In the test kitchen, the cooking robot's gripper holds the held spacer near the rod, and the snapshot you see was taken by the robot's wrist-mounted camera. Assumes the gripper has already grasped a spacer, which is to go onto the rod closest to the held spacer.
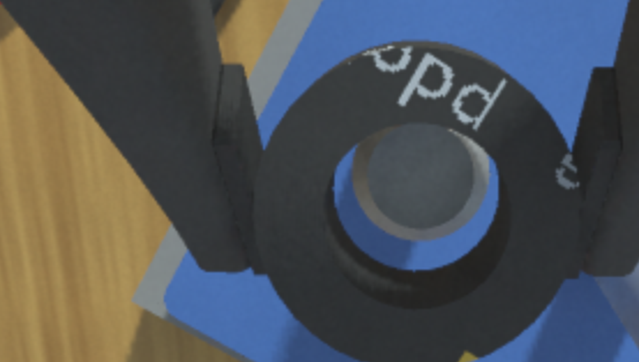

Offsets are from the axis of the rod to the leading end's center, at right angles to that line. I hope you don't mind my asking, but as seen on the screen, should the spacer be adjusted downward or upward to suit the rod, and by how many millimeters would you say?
Upward, 0.9 mm

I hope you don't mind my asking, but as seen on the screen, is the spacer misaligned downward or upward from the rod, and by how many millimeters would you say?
Downward, 0.9 mm
